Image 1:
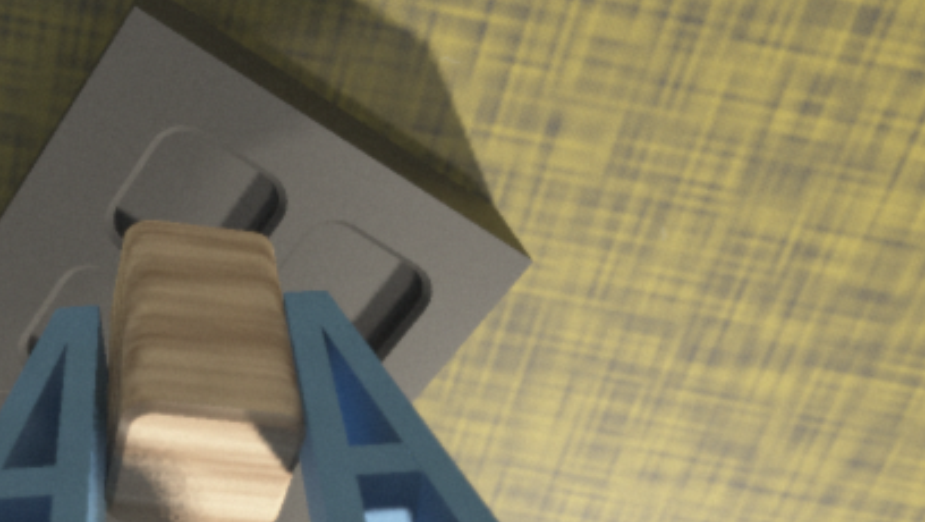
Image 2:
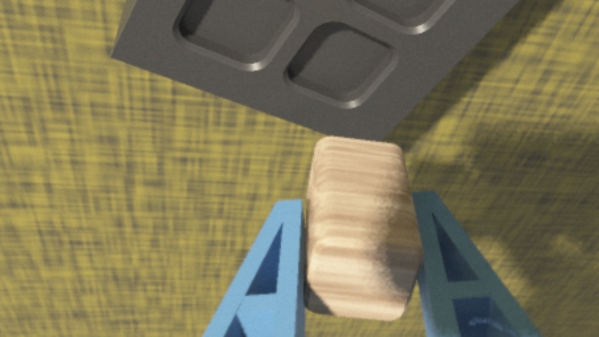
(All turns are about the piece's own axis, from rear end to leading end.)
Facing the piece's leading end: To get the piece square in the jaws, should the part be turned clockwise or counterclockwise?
clockwise
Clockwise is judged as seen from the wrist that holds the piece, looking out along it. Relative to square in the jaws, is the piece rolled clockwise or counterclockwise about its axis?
clockwise
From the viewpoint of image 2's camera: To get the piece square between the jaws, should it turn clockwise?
no
